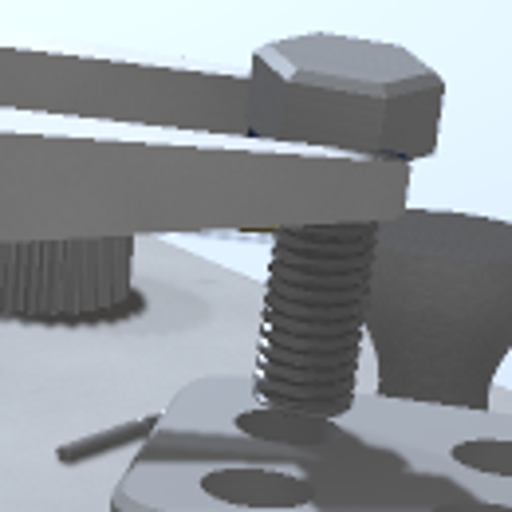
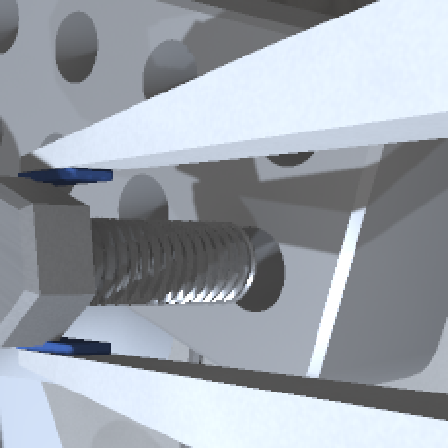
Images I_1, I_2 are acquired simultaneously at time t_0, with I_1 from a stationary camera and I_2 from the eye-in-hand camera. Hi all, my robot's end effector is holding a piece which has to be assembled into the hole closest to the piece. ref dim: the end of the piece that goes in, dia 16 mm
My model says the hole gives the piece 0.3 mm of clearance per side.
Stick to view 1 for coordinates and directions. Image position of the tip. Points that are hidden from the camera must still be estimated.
[301, 399]

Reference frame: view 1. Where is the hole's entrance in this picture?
[288, 426]

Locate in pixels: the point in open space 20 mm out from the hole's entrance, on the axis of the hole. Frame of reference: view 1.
[301, 301]

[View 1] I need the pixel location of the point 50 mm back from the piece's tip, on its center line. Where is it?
[346, 87]

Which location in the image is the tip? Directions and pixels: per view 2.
[228, 263]

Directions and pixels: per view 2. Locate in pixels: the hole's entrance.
[251, 269]

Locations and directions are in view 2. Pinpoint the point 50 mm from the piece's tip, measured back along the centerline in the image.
[10, 260]

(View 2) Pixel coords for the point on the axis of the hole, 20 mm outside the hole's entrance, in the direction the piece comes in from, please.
[175, 278]

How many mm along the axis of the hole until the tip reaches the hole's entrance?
5 mm

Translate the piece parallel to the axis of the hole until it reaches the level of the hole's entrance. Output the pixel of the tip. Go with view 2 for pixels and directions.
[246, 261]

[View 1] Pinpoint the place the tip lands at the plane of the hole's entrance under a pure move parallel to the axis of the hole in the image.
[298, 430]

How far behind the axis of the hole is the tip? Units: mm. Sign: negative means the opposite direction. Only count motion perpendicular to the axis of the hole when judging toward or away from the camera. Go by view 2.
1

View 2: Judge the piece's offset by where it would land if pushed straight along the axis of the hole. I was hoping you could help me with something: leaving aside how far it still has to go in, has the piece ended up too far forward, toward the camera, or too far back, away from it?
back

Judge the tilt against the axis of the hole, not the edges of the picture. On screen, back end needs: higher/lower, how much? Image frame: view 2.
Lower, 5.0°

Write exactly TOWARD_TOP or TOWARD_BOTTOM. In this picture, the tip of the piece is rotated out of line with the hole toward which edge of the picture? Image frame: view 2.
TOWARD_BOTTOM
